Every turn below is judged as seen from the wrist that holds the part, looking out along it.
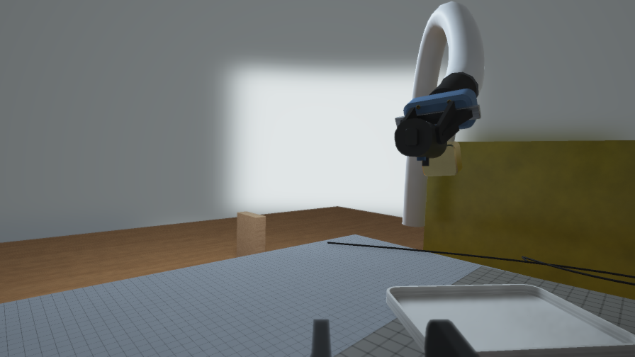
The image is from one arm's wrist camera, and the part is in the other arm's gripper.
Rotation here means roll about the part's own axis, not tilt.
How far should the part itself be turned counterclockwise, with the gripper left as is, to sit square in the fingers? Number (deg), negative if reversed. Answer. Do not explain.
-2
